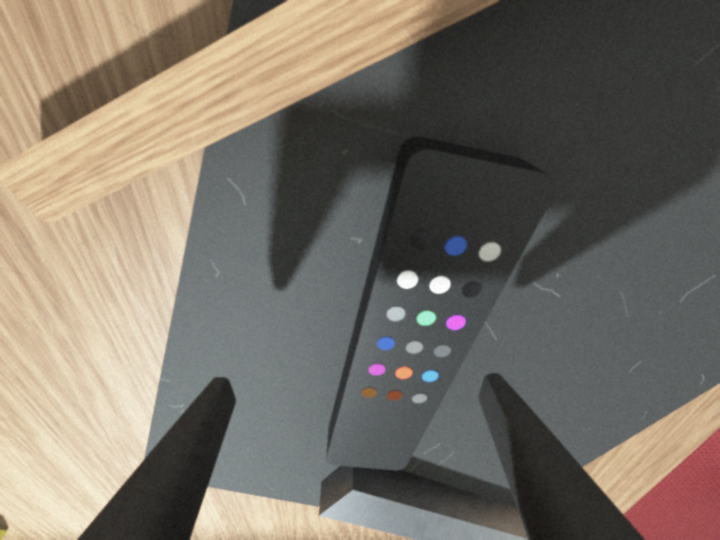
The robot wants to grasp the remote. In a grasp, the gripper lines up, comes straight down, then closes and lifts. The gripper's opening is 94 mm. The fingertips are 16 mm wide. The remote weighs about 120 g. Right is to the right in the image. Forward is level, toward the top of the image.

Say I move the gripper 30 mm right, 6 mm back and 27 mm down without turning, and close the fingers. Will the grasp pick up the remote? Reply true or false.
true

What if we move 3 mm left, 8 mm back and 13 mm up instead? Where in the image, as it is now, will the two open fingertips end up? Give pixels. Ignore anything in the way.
(215, 435) and (479, 431)

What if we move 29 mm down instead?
(253, 334) and (460, 331)

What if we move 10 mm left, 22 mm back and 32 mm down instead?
(242, 362) and (431, 360)
